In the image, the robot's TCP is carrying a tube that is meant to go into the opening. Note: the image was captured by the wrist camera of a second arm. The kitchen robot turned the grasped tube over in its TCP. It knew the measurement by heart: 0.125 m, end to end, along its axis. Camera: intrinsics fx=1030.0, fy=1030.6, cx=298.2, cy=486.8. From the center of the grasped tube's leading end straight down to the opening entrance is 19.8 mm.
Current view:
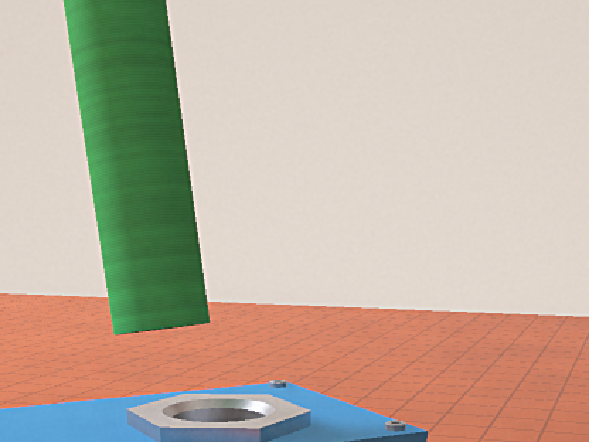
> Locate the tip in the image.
(162, 329)
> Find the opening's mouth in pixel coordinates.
(218, 409)
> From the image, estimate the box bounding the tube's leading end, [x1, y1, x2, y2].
[114, 322, 210, 335]
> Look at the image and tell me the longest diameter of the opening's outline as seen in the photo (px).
96 px
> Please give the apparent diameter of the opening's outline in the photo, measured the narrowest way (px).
20 px
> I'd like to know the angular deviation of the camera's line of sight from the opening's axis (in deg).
78°
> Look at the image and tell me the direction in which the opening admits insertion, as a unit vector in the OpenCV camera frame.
[0.00, 0.96, 0.28]
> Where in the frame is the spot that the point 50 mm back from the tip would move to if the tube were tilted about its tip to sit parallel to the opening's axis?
(154, 104)
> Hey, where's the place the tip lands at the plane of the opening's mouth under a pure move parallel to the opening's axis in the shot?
(165, 411)
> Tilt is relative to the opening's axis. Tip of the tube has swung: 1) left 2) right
2
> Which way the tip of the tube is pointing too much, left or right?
It points too much to the right.
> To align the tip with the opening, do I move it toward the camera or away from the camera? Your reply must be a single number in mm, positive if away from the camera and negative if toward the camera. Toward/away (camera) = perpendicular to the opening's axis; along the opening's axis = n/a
0.2
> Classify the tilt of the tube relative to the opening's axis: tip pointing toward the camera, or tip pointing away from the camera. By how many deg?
toward, 8°
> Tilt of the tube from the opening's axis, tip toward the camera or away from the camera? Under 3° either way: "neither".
toward
